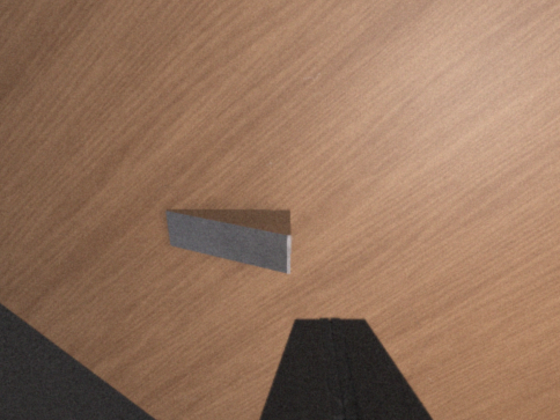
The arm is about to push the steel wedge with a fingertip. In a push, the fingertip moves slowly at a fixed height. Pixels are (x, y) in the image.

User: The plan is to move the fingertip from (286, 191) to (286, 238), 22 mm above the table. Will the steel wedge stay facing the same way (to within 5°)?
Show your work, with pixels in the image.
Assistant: In the image, it goes mostly down.
The center of mass is at (245, 235). Projected to the push's height, it's at (244, 240).
The push's line passes right of the center of mass.
Pushing down, right of the center of mass, turns it clockwise.
Answer: No
